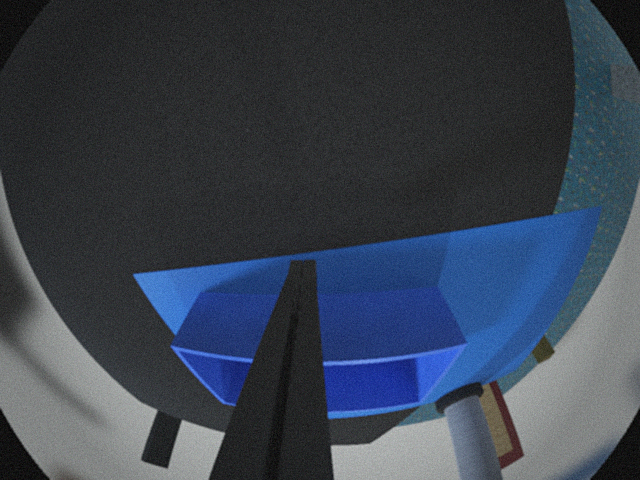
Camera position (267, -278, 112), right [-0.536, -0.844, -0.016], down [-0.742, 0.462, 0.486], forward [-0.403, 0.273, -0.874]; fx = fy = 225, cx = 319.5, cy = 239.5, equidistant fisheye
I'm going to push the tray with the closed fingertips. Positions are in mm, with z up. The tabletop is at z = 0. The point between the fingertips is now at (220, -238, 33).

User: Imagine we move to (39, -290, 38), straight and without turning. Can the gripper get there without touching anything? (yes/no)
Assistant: no

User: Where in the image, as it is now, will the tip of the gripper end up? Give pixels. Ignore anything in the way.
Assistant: (462, 376)

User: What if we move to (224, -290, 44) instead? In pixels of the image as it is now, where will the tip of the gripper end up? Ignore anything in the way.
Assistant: (416, 222)

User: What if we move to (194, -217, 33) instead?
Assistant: (299, 321)
